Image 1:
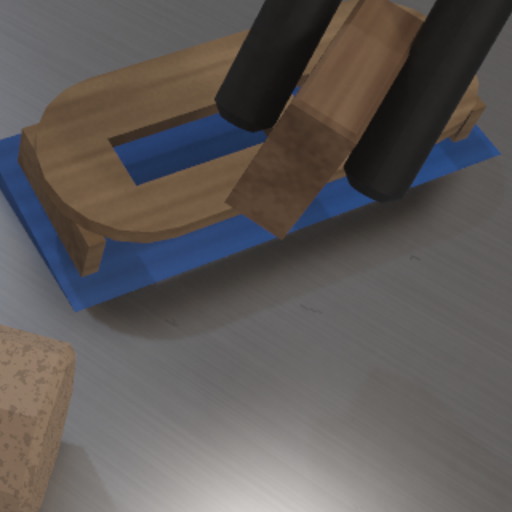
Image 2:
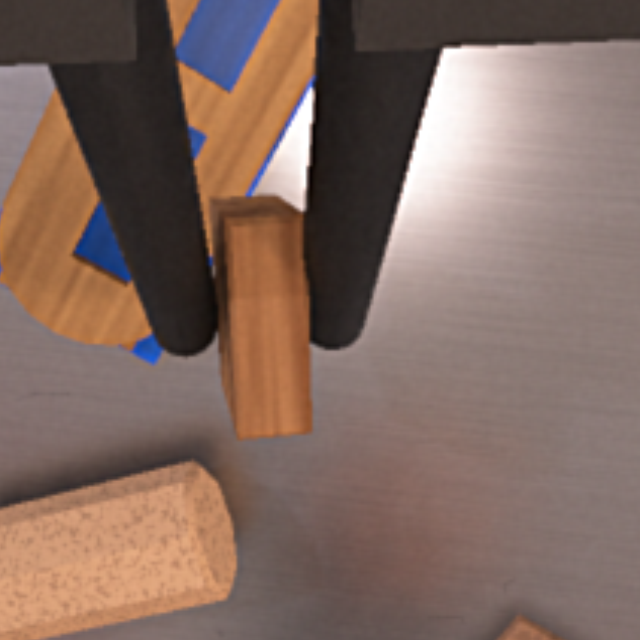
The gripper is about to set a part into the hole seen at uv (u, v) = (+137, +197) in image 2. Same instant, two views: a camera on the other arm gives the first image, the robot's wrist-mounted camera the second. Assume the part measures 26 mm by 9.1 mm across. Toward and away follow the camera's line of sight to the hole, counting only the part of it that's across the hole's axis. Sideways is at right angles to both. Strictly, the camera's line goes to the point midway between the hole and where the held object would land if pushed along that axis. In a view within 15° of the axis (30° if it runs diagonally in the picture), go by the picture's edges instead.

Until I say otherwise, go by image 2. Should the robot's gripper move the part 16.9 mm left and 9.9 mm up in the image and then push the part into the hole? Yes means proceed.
No. Tilt the part's back end 7° left and 4° down in the image, pivoting on its leading end. Roll it 33° clockwise, as seen from its back end. Then make that move, and guide it straight in.

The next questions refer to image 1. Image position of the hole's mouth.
(194, 137)

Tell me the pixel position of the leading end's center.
(288, 164)

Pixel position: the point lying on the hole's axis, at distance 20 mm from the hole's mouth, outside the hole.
(221, 57)

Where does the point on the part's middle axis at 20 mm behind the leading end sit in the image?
(350, 77)

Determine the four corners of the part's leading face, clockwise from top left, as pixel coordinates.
(298, 98), (344, 126), (277, 236), (228, 204)

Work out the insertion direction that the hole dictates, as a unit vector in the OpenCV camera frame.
[-0.07, 0.62, 0.78]

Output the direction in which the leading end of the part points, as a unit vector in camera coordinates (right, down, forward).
[-0.21, 0.59, 0.78]

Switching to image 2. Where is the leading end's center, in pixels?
(247, 291)

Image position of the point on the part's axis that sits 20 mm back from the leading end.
(266, 325)

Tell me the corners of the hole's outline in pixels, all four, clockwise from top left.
(148, 100), (207, 136), (127, 287), (70, 256)

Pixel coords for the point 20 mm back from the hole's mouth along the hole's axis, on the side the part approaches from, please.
(118, 223)

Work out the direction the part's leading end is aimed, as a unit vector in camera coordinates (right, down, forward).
[-0.15, -0.35, 0.92]

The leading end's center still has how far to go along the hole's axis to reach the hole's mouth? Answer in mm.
17.9 mm

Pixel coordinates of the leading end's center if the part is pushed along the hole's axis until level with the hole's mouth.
(248, 260)

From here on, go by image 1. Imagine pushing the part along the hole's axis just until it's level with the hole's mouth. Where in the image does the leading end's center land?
(258, 232)

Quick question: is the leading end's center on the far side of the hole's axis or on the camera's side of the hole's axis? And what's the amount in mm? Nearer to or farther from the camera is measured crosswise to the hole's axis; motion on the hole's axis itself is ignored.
camera's side, 13.1 mm

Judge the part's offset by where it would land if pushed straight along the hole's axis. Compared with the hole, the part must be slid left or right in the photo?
Left

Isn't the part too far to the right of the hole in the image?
Yes
